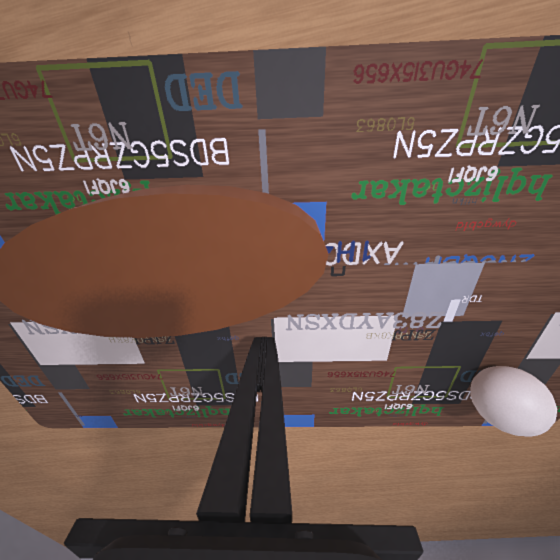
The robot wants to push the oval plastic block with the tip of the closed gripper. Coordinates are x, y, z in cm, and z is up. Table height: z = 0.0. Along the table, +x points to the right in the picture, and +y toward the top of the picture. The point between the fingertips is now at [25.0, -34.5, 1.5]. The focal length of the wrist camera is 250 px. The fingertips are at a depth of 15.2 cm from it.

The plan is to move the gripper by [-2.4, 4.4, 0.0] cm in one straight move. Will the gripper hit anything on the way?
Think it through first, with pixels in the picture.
Path of the gripper's tip: [264, 339] to [217, 276]
Height above the table: 1.5 cm to 1.5 cm
After 1.8 cm, a finger hits the oval plastic block at [235, 323].
Answer: Yes.

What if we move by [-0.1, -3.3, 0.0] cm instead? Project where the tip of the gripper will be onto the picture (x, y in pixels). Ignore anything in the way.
[265, 376]

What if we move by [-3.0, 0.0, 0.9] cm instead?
[211, 350]
